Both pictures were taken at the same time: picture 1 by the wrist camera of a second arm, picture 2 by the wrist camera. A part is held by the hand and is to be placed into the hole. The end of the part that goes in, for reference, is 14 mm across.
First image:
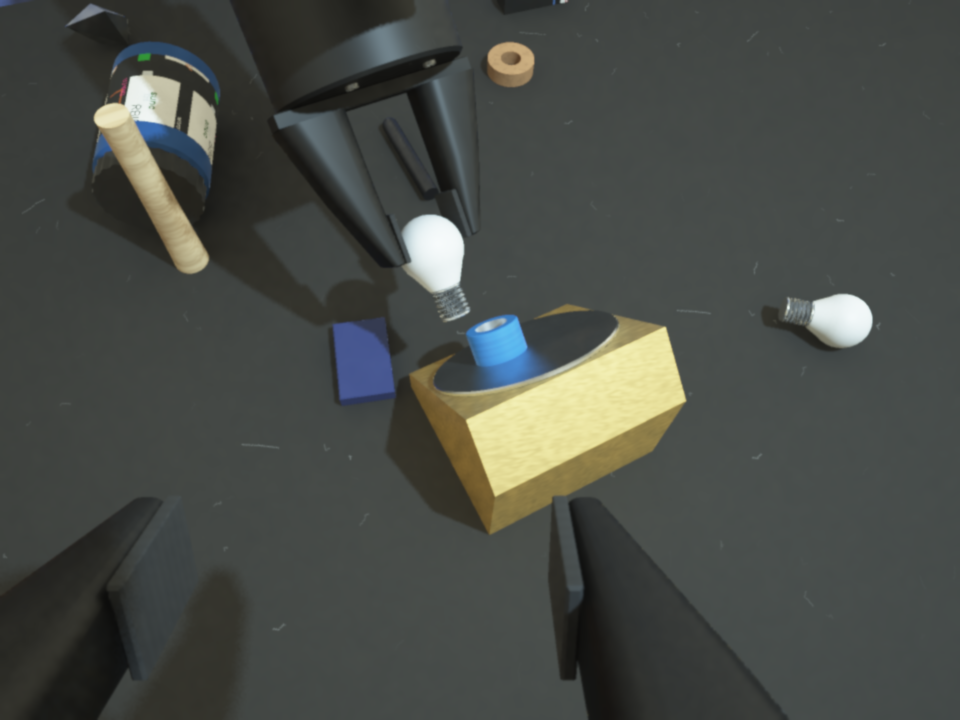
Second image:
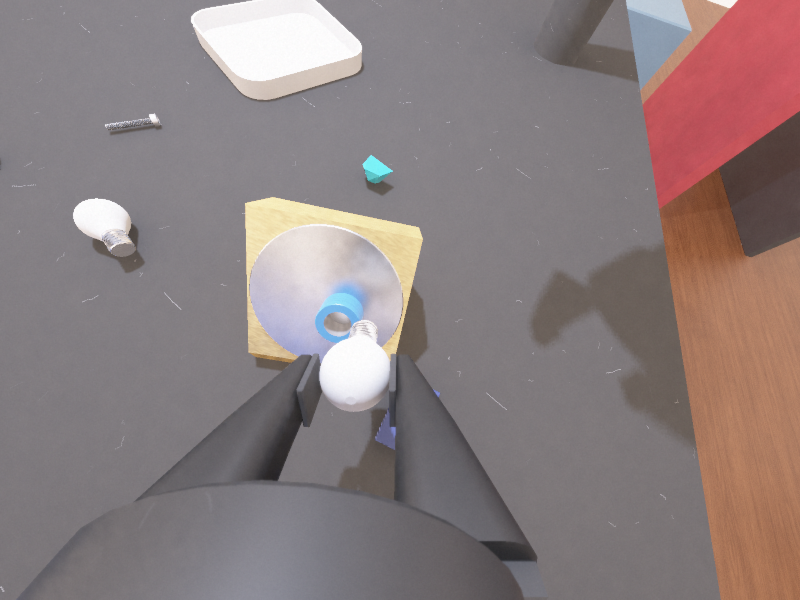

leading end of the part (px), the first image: x=456, y=315
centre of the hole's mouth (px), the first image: x=491, y=325
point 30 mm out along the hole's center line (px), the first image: x=469, y=263
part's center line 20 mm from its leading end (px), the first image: x=439, y=273
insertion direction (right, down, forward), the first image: [0.33, 0.90, 0.28]
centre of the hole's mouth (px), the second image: x=337, y=324
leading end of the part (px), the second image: x=364, y=331
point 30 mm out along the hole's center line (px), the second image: x=324, y=357
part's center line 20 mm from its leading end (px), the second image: x=359, y=356
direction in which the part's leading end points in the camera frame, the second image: [0.00, -0.46, 0.89]
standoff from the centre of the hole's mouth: 11.8 mm
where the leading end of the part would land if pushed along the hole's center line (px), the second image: x=367, y=319
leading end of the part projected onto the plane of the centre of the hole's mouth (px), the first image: x=465, y=340
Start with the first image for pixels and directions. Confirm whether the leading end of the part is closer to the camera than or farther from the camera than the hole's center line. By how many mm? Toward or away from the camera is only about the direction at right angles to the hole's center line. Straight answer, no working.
9.8 mm closer
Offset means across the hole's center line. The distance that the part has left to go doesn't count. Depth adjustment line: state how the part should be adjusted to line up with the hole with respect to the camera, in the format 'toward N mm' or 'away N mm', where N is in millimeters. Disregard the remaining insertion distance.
away 9.8 mm
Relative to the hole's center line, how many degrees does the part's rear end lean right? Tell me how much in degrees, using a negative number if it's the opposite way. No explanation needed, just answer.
-1
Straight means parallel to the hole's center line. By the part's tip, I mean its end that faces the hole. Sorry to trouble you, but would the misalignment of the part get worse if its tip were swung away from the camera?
No
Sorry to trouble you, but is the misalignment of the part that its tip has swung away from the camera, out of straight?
No
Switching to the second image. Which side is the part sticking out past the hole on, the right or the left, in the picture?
right
